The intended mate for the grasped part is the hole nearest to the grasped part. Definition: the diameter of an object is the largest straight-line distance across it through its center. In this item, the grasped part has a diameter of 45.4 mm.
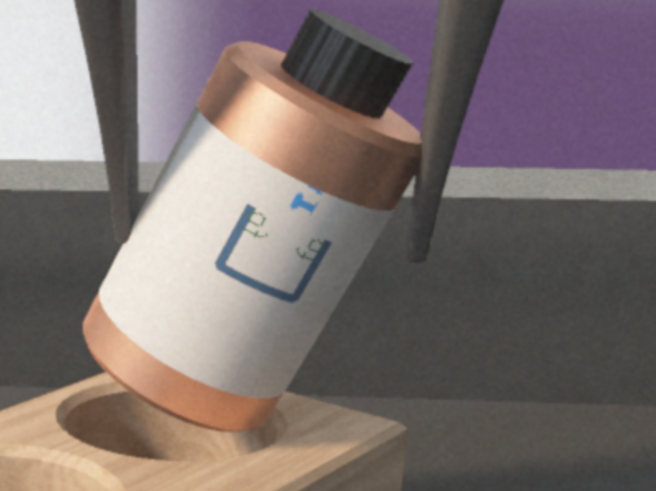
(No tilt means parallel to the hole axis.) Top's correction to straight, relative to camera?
5° away from the camera.
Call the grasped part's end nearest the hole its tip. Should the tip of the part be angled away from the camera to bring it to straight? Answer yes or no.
no
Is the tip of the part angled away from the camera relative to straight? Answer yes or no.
yes
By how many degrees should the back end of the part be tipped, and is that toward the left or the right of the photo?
24°, toward the left.
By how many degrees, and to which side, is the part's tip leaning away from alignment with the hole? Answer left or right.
24 degrees, left
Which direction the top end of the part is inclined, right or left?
It is inclined to the right.
